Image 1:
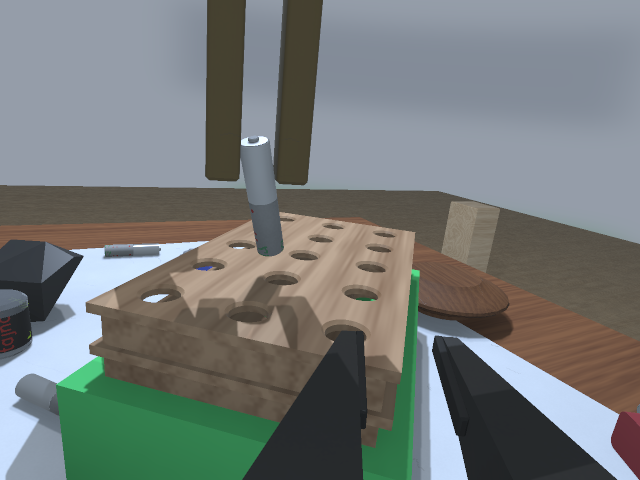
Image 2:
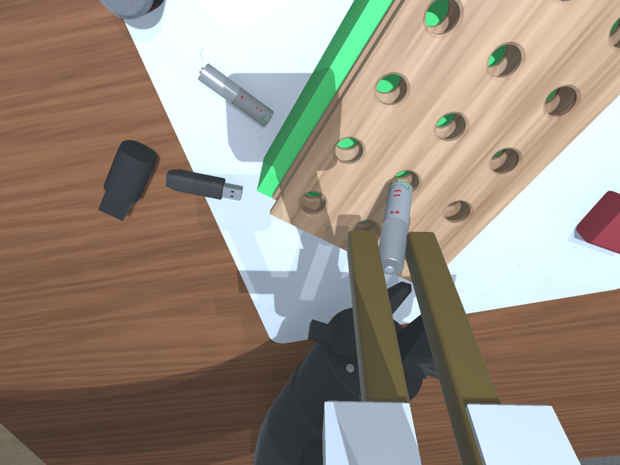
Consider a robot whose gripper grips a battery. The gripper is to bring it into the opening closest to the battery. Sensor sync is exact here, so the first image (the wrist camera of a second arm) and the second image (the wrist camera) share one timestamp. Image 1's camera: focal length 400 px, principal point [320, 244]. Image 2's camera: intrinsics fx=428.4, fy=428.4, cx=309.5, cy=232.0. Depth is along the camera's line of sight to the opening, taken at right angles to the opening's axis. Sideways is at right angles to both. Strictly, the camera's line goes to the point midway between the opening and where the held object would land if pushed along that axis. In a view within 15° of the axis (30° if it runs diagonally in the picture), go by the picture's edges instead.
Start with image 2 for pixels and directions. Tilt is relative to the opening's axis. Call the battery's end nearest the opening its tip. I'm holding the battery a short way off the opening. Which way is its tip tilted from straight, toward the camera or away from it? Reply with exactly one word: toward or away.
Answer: toward
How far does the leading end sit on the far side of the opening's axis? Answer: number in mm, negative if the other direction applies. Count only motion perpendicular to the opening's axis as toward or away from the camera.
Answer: -5.1
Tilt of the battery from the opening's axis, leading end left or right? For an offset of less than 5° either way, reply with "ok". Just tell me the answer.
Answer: Right
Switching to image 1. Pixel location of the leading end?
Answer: [270, 249]
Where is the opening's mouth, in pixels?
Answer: [281, 277]
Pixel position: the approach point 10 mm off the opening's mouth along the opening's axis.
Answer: [283, 253]
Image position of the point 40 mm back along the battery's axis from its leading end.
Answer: [255, 152]
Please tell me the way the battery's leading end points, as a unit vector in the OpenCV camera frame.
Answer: [0.06, 0.83, 0.56]
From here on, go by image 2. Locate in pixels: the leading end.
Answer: [400, 188]
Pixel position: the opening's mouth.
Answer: [405, 184]
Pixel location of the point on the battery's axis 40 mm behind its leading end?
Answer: [390, 259]
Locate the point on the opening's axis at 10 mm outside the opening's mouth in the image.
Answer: [409, 195]
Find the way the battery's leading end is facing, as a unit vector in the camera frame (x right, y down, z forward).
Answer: [0.23, -0.75, 0.62]
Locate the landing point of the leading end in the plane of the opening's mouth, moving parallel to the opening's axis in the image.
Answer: [397, 177]
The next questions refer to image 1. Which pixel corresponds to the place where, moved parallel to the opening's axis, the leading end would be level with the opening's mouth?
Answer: [269, 274]
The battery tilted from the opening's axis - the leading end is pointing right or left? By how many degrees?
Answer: Right, 10°
